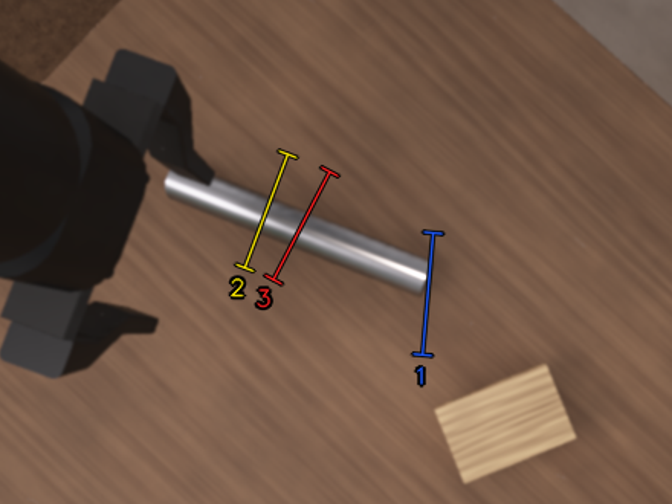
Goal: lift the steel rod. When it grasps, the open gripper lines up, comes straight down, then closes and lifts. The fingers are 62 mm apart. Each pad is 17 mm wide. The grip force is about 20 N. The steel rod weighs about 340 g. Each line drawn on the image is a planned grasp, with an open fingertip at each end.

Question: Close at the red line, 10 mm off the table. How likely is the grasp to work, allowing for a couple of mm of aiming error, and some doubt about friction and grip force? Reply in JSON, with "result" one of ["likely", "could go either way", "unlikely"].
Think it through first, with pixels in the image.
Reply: Open fingertips: [273, 279] and [329, 171]
Way in: clear.
The fingers overlap it by 10 mm from their tips.
Width at the pads: 20 mm
Once gripped, the pads press on it about 5° from head-on.
Weight: about 340 g
Center of mass: [301, 230], 1 mm horizontally from the middle of where it's gripped
The pads can hold that.
Answer: {"result": "likely"}
